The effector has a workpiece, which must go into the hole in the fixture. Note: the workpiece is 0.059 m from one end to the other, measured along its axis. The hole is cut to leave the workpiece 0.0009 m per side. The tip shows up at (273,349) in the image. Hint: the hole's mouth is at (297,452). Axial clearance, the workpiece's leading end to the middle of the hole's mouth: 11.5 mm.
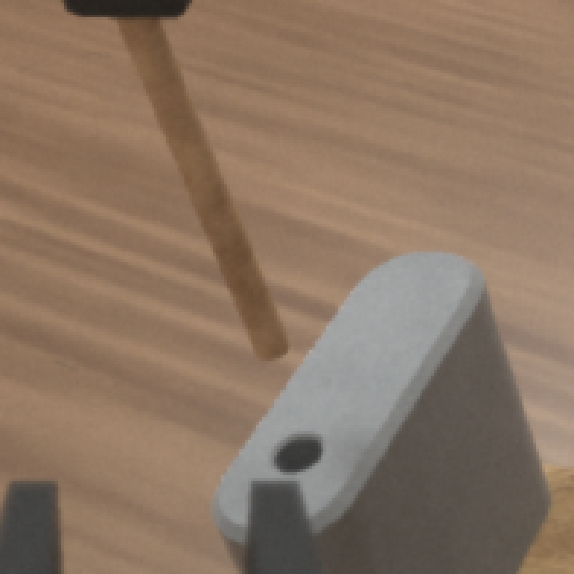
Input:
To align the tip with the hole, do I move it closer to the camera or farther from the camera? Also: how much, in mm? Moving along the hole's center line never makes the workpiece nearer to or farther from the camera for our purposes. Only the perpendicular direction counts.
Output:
4.3 mm closer

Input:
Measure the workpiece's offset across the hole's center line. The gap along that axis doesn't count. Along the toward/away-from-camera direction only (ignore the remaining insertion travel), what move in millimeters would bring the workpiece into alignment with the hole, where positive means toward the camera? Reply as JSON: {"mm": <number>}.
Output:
{"mm": 4.3}

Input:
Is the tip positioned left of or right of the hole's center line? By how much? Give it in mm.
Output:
2.0 mm right

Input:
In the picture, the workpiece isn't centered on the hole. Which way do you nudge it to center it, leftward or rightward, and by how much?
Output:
Leftward, 2.0 mm
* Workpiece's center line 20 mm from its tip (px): (214,206)
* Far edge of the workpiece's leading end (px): (269,339)
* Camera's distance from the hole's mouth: 19.7 cm
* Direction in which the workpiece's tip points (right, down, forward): [0.34, 0.76, 0.55]
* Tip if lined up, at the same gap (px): (265,377)
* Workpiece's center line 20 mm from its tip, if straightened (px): (214,206)
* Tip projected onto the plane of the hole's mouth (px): (304,424)
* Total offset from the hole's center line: 4.7 mm
